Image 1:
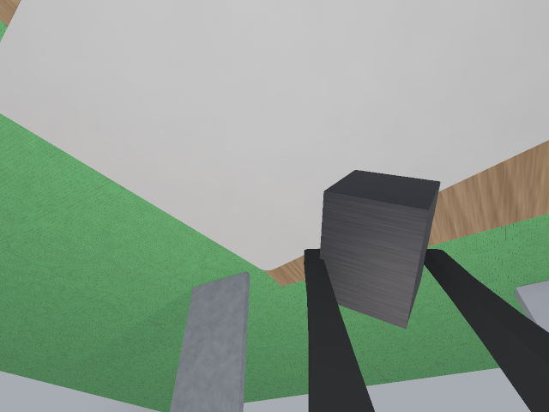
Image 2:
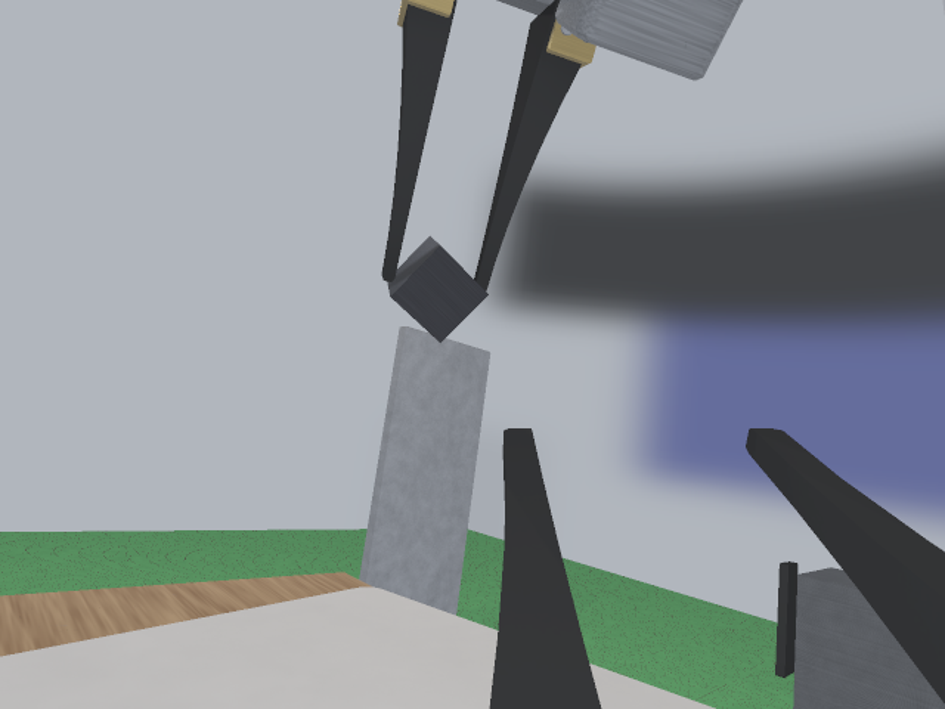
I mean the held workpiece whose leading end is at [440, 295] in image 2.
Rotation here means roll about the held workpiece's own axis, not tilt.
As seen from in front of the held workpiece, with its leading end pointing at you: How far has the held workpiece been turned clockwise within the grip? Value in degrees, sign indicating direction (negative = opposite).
32
